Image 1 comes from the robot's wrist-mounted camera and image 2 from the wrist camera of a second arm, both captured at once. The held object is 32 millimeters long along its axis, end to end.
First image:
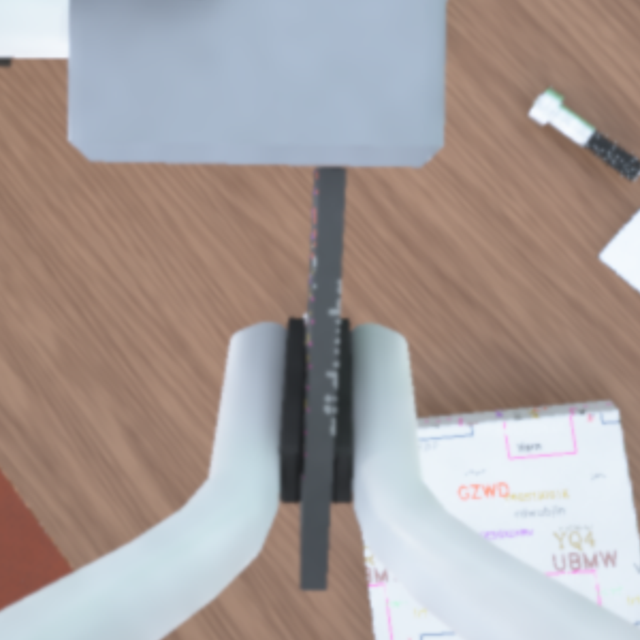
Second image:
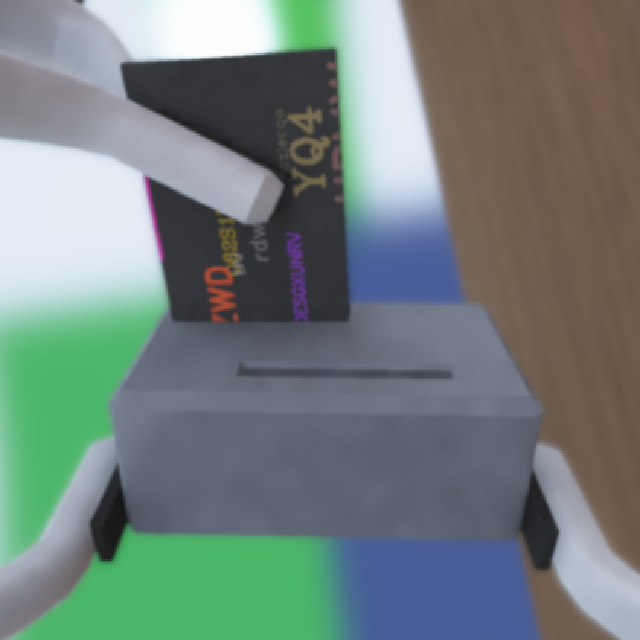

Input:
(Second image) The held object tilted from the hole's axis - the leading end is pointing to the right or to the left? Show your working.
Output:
Leading end at (260, 318)
30 mm back along its center line: (229, 75)
If it were straight, that would be at (250, 73)
The difference has a component of 20.4 px to the left
At about 9.03 px/mm, that's 20.4 / 9.03 = 2.3 mm
Its rear end leans asin(2.3 / 30) = 4° that way, so its leading end points to the right
So: right

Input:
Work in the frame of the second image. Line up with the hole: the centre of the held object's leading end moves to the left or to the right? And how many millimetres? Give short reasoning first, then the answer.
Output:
Leading end at (260, 318), hole at (348, 370)
Gap along the axis ≈ 1.0 mm
Pushed straight in, it lands at (260, 325)
Its miss has a component of 87.0 px to the left
Scale that way ≈ 7.99 px/mm
Offset = 87.0 / 7.99 = 10.9 mm
So: 10.9 mm right

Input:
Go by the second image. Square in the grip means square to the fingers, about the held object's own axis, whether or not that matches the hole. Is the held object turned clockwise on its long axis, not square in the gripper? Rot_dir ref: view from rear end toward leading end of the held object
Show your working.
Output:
Across its leading end, its midline runs from (174, 318) to (349, 318)
Square in the fingers, that would run from (174, 319) to (350, 317)
So it's rolled about 2° clockwise
So: yes

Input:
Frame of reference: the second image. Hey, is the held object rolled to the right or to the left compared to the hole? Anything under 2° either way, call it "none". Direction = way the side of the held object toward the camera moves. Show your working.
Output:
Across its leading end, its midline runs from (174, 318) to (349, 318)
Matched to the hole, that would run from (171, 323) to (350, 313)
So it's rolled about 7° to the left
So: left

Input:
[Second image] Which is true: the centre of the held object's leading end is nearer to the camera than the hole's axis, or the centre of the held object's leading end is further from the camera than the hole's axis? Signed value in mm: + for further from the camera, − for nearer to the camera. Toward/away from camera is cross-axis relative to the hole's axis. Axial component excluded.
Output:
12.5

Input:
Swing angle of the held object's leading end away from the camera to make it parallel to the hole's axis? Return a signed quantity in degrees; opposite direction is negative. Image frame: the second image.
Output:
-1
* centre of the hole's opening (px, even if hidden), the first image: (224, 149)
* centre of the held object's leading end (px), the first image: (328, 167)
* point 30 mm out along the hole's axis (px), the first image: (223, 430)
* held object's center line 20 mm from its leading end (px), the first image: (317, 390)
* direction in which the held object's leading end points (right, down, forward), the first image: [0.05, -1.00, 0.03]
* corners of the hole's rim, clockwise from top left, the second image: (245, 363), (451, 366), (455, 377), (242, 373)
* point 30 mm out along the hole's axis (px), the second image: (356, 92)
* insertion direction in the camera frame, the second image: [-0.01, 0.90, 0.44]
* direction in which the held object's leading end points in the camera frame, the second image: [0.07, 0.88, 0.46]
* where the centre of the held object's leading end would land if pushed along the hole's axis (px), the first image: (328, 156)

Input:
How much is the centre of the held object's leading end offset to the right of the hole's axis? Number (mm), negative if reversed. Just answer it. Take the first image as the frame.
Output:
10.0
